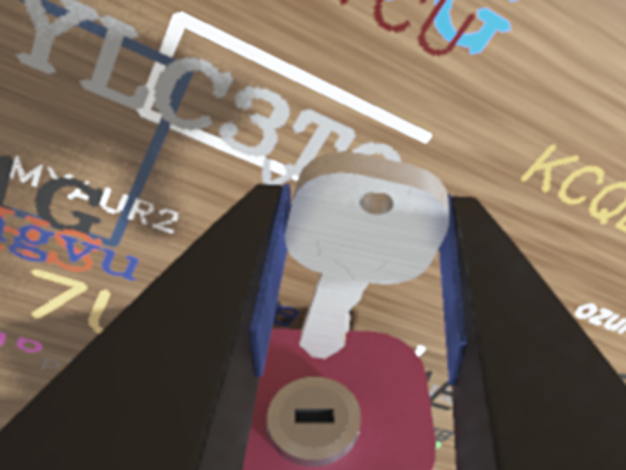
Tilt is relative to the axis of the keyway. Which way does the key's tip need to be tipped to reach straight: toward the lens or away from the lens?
Toward the lens, by 7°.

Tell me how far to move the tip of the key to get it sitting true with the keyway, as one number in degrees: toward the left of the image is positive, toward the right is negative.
-8°

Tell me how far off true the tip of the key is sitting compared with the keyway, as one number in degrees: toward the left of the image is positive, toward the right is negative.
8°

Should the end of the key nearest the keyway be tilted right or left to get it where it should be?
right

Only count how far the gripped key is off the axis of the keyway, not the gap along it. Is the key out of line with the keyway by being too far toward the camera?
Yes

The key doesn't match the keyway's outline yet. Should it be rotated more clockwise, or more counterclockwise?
It should be rotated more counterclockwise.

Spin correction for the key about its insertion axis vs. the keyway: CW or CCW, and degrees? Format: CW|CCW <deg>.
CCW 5
